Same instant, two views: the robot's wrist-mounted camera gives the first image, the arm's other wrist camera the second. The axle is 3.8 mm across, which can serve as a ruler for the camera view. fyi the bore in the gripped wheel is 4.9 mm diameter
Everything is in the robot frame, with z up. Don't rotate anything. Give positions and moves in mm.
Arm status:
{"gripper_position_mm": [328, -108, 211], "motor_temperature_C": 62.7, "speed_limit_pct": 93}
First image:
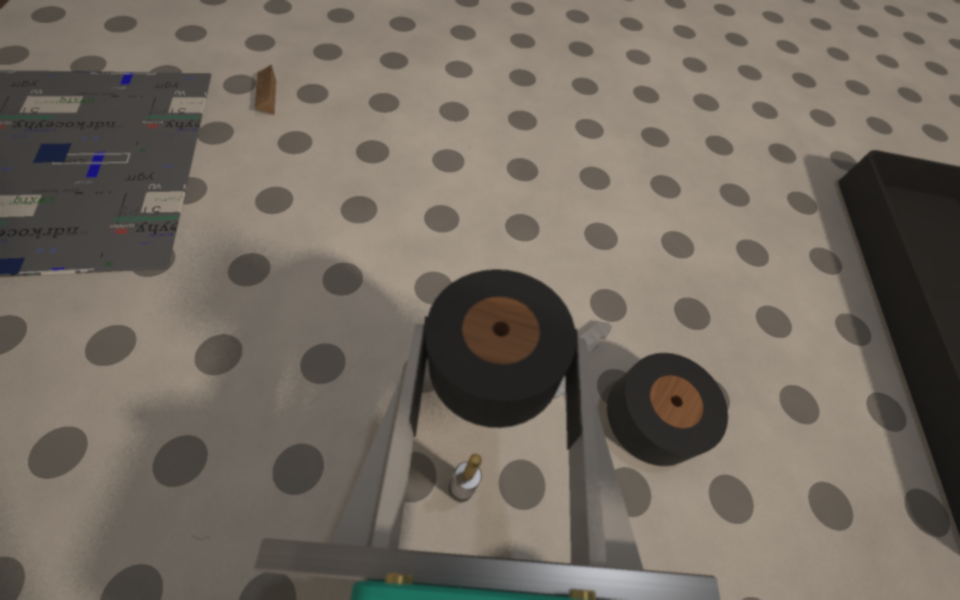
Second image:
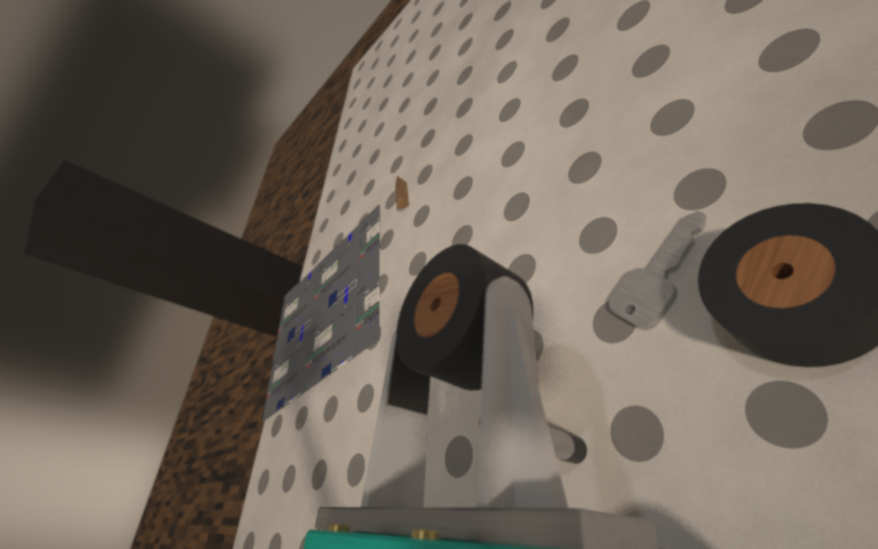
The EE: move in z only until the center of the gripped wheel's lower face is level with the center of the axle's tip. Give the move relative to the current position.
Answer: [0, 0, -2]
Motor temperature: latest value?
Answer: 62.7 C
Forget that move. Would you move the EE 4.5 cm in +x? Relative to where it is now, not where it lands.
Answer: [45, 0, 0]
